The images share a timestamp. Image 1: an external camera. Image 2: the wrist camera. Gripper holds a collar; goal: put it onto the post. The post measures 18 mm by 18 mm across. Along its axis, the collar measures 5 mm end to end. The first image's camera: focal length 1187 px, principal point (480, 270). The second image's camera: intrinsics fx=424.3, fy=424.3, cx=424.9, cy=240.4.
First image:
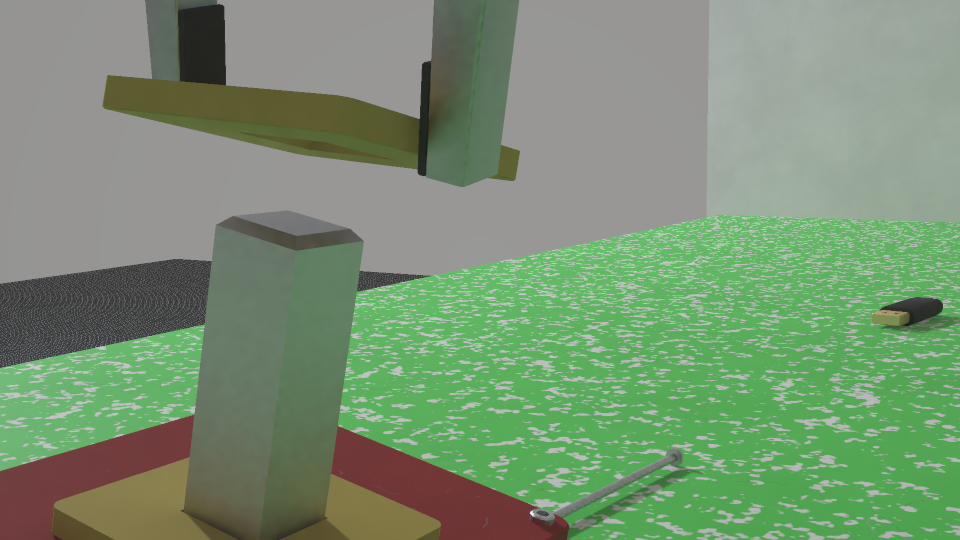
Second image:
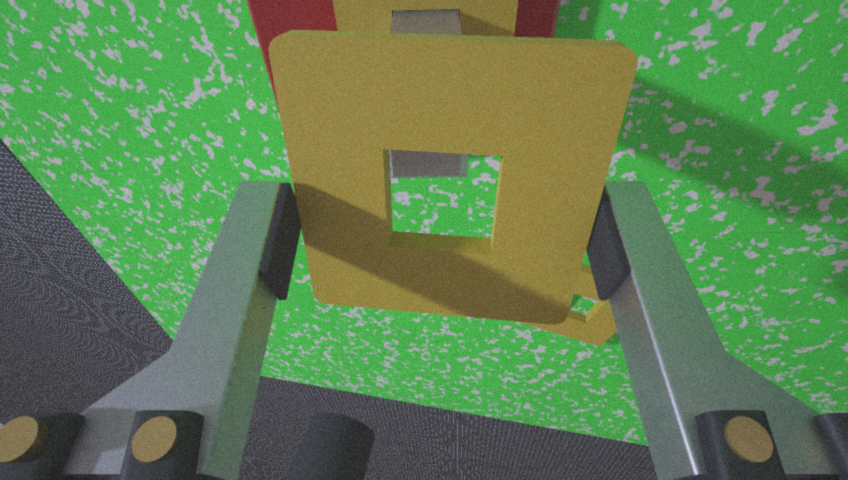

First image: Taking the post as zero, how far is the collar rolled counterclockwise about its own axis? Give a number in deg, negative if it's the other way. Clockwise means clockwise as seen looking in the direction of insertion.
-2
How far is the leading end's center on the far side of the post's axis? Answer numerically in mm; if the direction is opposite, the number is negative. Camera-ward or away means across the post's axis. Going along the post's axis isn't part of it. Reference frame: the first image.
-2.1
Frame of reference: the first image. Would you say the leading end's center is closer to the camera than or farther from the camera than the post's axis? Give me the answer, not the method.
Closer
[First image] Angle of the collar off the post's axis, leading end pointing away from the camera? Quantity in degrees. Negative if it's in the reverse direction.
-12
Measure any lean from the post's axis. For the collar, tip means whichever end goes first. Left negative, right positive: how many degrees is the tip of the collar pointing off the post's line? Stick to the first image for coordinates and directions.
-2°
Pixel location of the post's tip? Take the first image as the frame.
(292, 222)
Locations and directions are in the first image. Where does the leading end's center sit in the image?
(316, 146)
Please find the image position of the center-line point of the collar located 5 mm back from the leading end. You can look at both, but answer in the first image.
(321, 116)
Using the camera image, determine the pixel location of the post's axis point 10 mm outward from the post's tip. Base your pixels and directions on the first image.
(299, 165)
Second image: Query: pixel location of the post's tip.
(425, 147)
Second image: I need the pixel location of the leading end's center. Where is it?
(443, 190)
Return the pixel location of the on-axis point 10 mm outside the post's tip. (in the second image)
(425, 176)
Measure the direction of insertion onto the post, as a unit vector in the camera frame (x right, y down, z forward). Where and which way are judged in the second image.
[0.01, -0.71, 0.71]
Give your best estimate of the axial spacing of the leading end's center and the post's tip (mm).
14.0
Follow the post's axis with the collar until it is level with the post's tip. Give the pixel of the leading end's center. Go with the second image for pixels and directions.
(441, 147)
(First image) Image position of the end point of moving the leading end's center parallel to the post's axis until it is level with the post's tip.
(306, 226)
